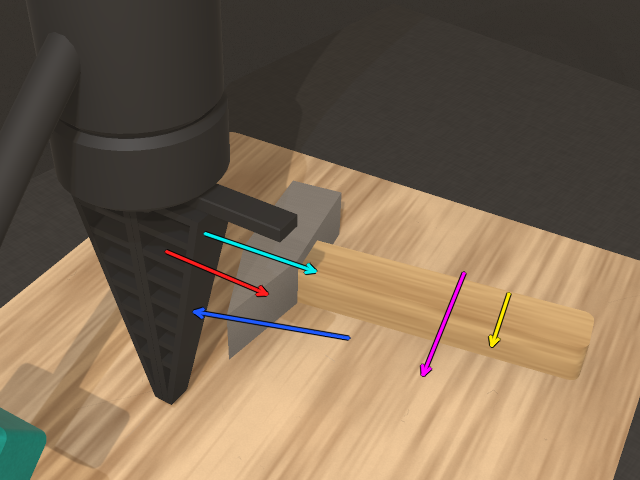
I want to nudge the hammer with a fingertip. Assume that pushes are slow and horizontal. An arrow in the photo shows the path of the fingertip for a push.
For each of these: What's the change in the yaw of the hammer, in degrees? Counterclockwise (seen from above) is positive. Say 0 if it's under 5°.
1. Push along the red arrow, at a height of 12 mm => 25
